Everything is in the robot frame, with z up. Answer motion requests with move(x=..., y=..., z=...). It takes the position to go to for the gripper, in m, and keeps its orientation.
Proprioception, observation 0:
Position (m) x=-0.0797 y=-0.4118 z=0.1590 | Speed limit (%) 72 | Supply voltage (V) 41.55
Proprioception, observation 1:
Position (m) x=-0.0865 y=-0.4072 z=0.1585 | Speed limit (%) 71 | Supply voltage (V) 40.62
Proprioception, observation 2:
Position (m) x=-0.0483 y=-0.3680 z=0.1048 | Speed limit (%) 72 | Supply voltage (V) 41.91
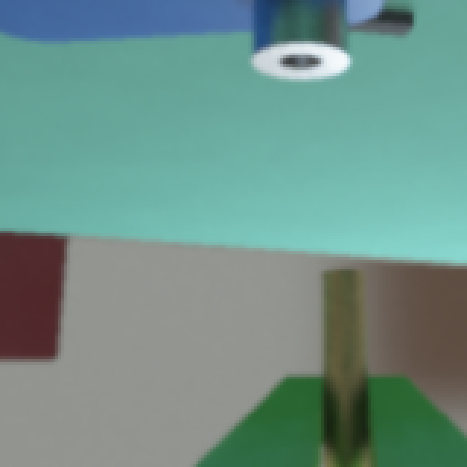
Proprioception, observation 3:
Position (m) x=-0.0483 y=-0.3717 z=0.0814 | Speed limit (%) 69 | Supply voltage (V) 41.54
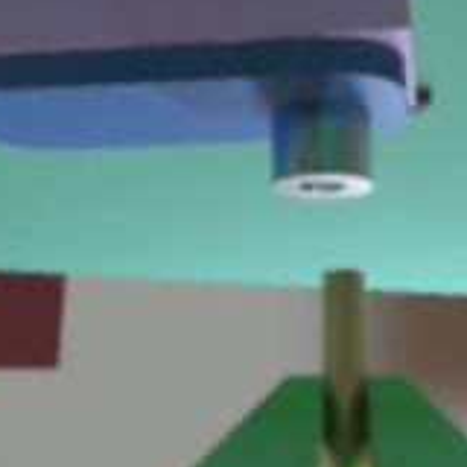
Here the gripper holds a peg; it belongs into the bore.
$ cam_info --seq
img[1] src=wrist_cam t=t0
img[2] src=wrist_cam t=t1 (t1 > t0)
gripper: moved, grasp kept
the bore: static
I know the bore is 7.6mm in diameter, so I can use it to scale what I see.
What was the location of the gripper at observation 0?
x=-0.0797 y=-0.4118 z=0.1590

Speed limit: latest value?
69%

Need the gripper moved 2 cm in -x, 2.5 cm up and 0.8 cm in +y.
move(x=-0.0683, y=-0.3637, z=0.1064)
